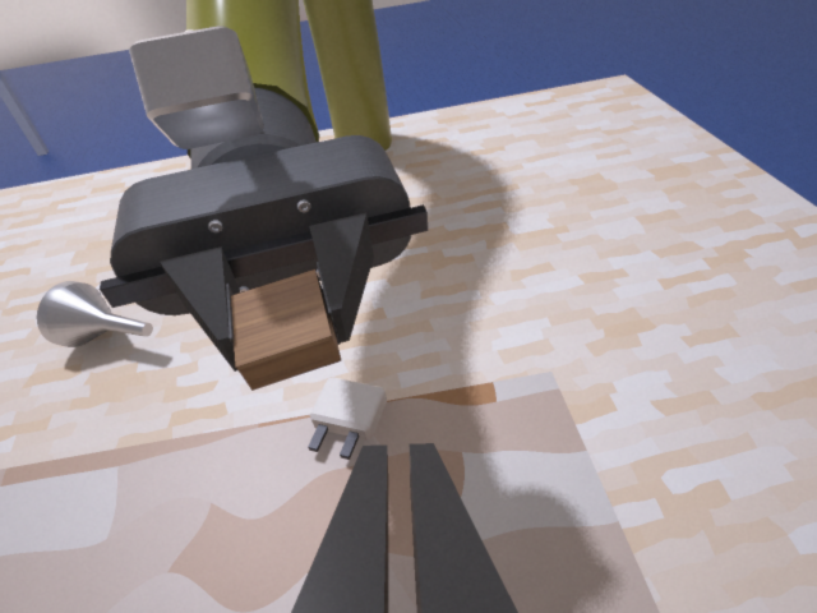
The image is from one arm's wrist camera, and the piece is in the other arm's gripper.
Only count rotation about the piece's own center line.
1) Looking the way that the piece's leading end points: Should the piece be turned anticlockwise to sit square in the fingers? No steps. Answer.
Yes
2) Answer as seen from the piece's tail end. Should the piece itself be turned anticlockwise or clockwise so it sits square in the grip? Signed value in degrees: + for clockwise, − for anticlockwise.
-5
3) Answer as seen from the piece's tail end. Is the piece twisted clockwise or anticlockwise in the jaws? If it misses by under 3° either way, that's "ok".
Clockwise
